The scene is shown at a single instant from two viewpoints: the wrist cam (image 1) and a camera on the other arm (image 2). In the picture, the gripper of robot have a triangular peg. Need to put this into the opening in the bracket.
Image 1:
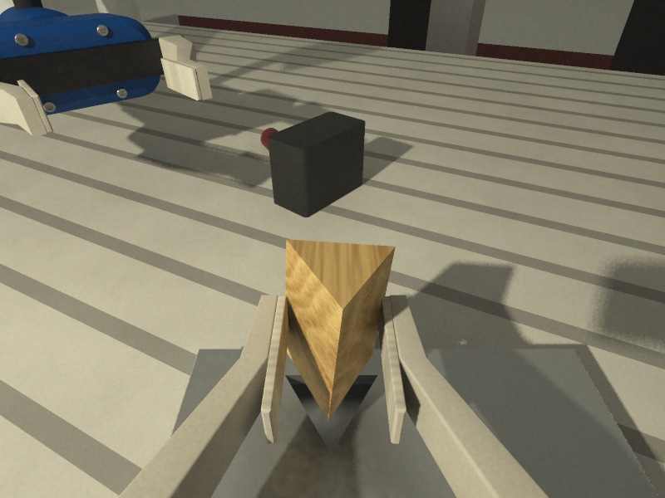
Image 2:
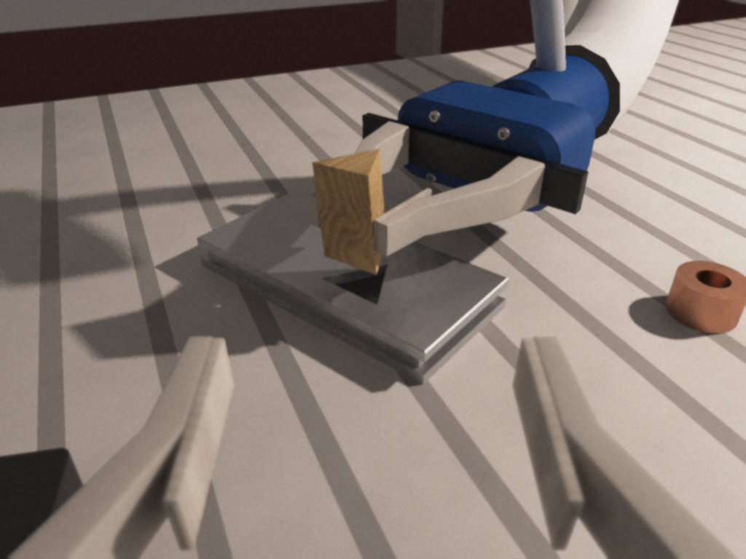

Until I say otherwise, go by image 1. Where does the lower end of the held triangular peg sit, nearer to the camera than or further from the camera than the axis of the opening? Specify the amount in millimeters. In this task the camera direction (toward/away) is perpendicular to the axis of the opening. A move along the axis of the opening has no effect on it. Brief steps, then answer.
Image 1: leading end at (328, 371), opening at (331, 398)
Image 2: leading end at (362, 256), opening at (362, 281)
Let g be the gap along the axis, d the offset away from image 1's camera, and s the offset to the right in image 1
s ≈ -0.6 mm
In image 1 it looks 6.9 mm out along the axis: 0.56 g + 0.83 d = 6.9
In image 2 it looks 9.4 mm out along the axis: 0.83 g - 0.43 d + 0.36 s = 9.4
Solving: g = 11.8 mm, d = 0.4 mm
Answer: Further, 0.4 mm

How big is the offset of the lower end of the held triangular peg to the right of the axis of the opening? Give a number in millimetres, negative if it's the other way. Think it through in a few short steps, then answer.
Leading end at (328, 371), opening at (331, 398)
Gap along the axis ≈ 11.9 mm
Pushed straight in, it lands at (329, 397)
Its miss has a component of 2.1 px to the left
Scale that way ≈ 3.49 px/mm
Offset = 2.1 / 3.49 = 0.6 mm
Answer: -0.6

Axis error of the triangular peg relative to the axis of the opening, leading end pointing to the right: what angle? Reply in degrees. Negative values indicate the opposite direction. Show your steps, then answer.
Leading end at (328, 371)
30 mm back along its center line: (338, 288)
If it were straight, that would be at (327, 288)
The difference has a component of 10.7 px to the right
At about 4.4 px/mm, that's 10.7 / 4.4 = 2.4 mm
Its top leans asin(2.4 / 30) = 5° that way, so its leading end points to the left
Answer: -5
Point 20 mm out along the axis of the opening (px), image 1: (331, 353)
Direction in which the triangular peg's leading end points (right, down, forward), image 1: [-0.08, 0.80, 0.60]
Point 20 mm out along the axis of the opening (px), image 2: (361, 237)
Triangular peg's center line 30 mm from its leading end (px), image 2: (355, 182)
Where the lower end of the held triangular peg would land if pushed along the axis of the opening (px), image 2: (362, 282)
